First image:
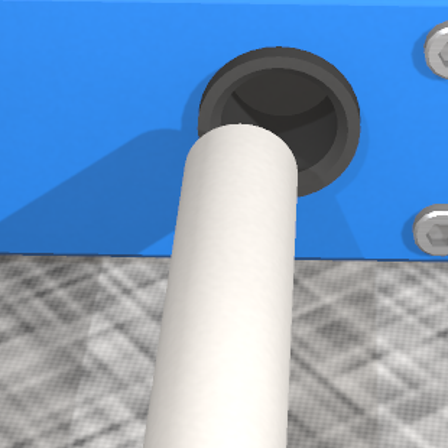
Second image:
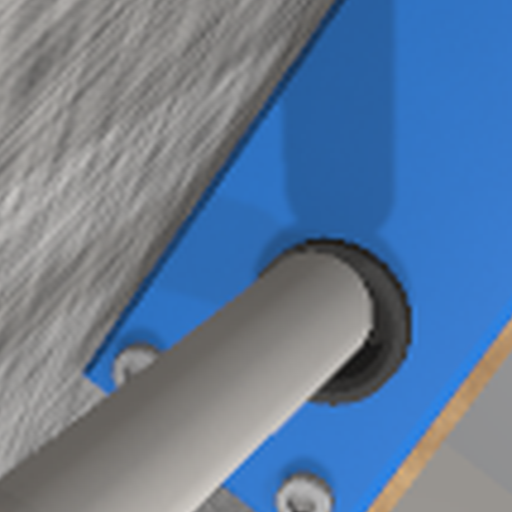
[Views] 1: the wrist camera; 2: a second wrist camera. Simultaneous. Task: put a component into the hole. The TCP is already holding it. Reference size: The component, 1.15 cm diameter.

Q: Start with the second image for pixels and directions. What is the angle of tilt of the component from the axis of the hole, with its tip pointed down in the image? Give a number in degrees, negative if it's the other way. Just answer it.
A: 1
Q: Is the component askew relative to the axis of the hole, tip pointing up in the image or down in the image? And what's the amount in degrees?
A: down, 1 degree
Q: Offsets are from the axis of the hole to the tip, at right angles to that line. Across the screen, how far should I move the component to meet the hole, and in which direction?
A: 1.1 mm to the left
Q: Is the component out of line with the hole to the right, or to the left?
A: right
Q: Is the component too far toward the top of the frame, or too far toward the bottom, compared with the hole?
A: Too far toward the top
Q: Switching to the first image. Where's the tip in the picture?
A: [241, 173]
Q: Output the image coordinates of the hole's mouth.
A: [278, 130]
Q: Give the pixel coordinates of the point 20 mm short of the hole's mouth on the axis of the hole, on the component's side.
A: [273, 235]
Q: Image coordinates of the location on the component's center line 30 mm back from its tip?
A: [223, 355]
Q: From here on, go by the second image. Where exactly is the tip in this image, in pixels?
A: [315, 309]
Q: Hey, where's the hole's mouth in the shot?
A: [325, 325]
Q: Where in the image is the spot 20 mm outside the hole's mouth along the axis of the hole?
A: [262, 384]
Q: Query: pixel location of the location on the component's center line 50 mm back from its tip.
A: [124, 474]
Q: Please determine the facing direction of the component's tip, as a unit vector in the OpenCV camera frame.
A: [0.30, -0.16, 0.94]
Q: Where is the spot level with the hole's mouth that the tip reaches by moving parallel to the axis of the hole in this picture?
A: [335, 290]
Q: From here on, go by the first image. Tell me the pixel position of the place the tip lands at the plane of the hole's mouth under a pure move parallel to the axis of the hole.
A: [243, 139]
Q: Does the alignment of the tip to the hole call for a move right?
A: yes
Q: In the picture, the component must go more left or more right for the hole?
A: More right
